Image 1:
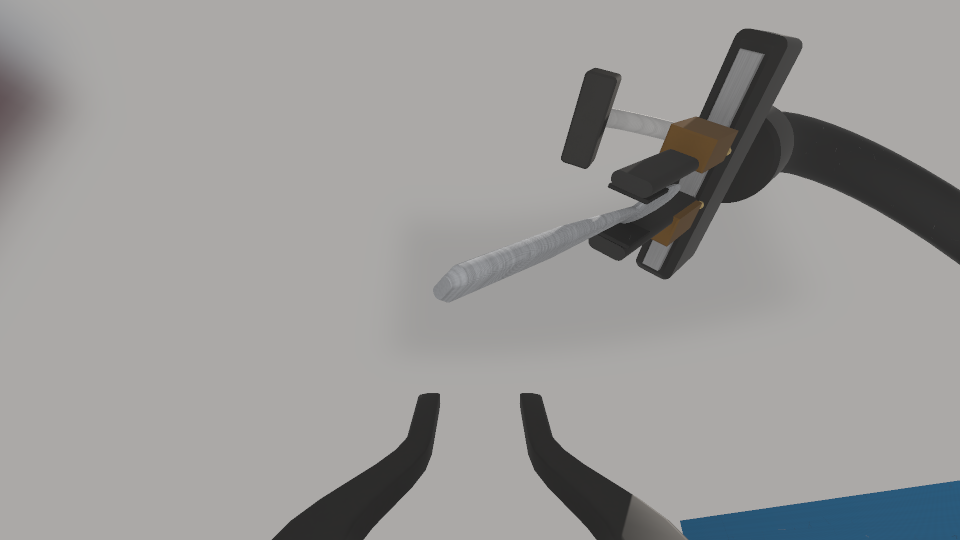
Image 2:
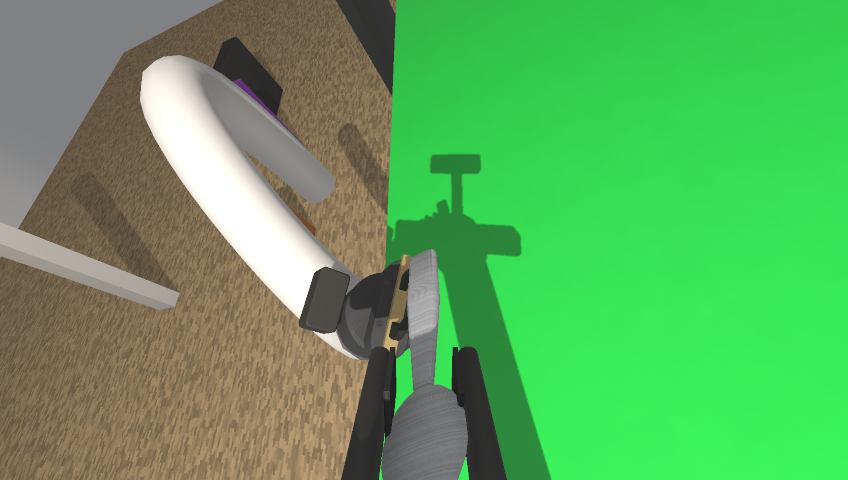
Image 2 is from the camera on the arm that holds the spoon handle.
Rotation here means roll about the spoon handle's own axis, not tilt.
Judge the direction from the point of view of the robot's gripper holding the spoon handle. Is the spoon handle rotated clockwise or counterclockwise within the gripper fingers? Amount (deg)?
Counterclockwise, 28°
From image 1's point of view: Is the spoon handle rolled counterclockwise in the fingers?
No
